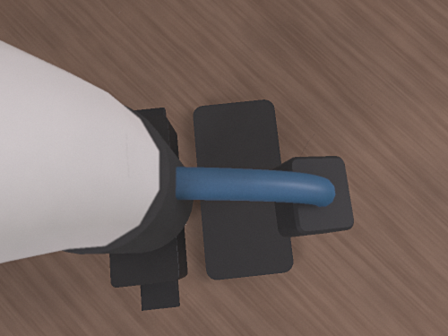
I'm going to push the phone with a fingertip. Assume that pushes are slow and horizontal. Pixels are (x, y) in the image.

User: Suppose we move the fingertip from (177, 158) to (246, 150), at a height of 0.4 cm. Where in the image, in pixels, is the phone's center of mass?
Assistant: (241, 187)

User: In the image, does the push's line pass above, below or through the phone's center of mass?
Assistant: Above it

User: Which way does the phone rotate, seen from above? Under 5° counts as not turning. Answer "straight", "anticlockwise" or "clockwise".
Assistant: clockwise
